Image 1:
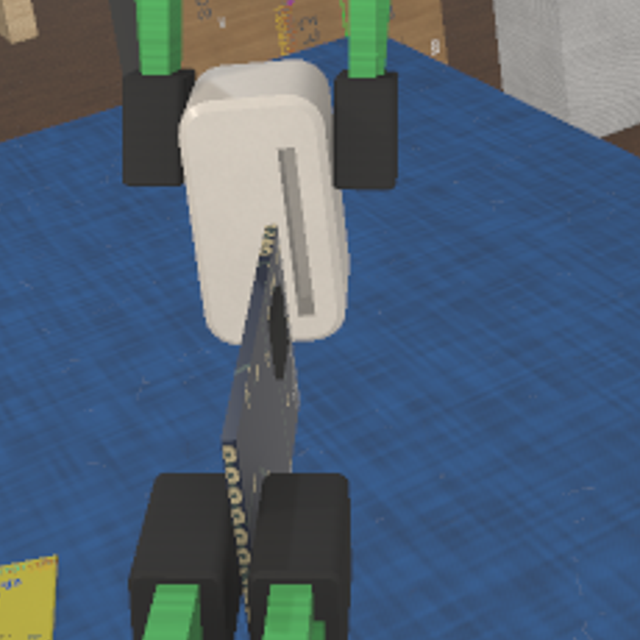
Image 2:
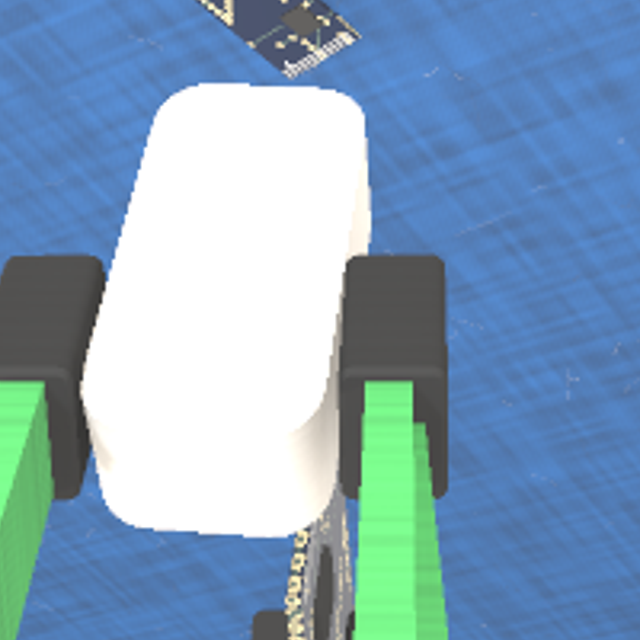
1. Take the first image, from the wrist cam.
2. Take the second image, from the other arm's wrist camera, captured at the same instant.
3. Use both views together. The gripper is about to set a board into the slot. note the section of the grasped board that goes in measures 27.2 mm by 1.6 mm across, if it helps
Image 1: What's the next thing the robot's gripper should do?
It's lined up and straight, so push it straight in.

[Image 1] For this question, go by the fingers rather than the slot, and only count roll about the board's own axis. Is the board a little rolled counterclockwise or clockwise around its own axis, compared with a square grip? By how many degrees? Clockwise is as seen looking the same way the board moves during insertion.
Counterclockwise, 4.5°
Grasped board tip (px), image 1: [283, 314]
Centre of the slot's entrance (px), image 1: [296, 233]
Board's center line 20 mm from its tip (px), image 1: [269, 395]
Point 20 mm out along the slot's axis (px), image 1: [286, 299]
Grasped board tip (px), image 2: [311, 478]
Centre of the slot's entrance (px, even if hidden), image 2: [298, 338]
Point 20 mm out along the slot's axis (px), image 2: [310, 456]
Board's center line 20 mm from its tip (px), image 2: [321, 581]
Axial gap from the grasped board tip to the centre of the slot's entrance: 24.0 mm
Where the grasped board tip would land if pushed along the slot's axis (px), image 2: [296, 338]
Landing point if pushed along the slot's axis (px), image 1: [295, 233]
